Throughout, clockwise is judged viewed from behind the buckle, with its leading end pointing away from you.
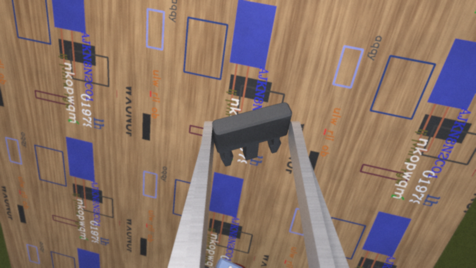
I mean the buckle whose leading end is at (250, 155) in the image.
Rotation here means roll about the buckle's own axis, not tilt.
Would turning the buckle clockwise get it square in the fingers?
Yes
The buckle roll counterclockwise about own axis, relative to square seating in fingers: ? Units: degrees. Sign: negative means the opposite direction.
17
